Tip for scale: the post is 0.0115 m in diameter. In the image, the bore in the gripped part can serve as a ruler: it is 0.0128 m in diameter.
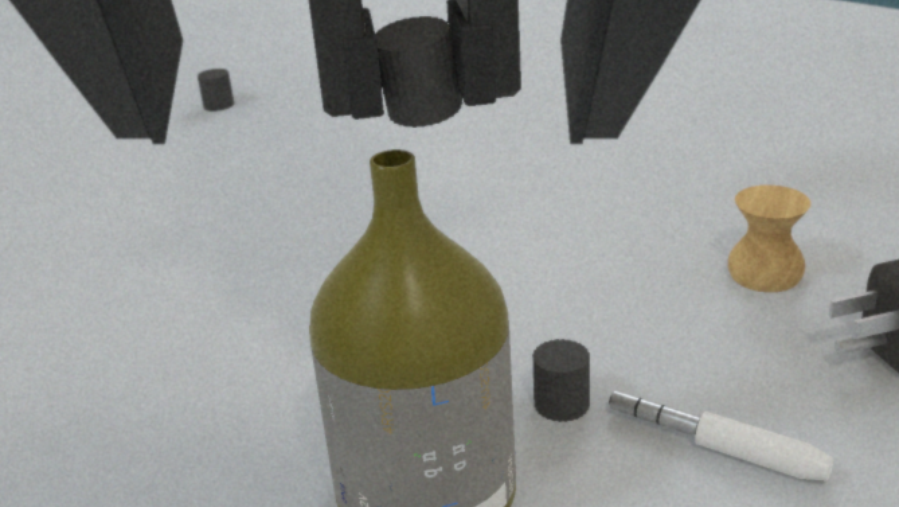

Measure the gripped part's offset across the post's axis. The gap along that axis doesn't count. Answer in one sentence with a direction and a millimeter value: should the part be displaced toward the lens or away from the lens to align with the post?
It should be displaced 2 mm away from the lens.
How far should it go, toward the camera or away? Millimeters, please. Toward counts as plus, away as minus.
-2 mm
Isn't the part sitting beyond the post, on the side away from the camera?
No
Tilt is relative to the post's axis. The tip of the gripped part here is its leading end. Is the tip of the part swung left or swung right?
It's swung right.
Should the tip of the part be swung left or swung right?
It should be swung left.
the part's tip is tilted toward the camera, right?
no
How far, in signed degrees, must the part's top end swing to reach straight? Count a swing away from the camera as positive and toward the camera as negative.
+6.0°
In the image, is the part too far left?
No
